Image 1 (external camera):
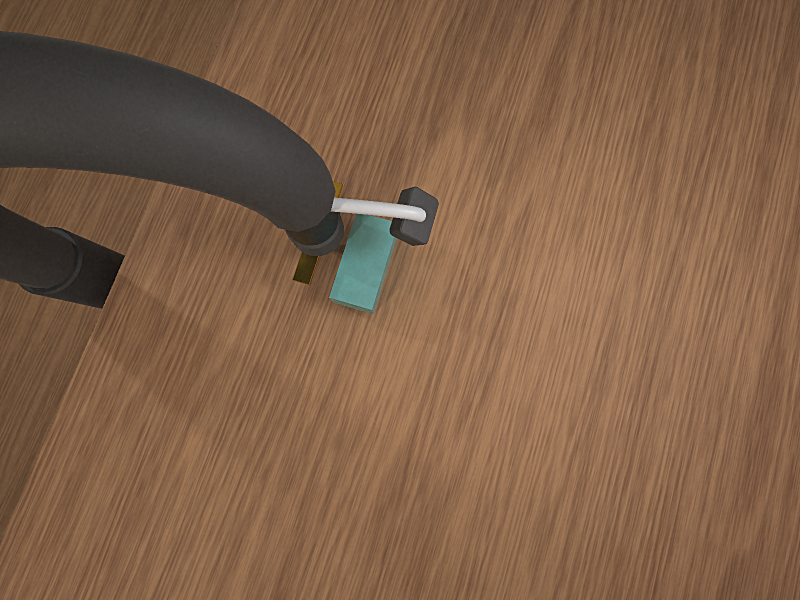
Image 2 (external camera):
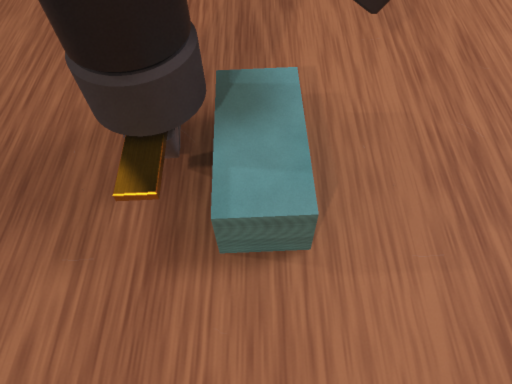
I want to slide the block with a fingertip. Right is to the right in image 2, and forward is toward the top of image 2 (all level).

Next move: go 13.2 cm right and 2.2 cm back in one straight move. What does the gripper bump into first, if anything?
The block
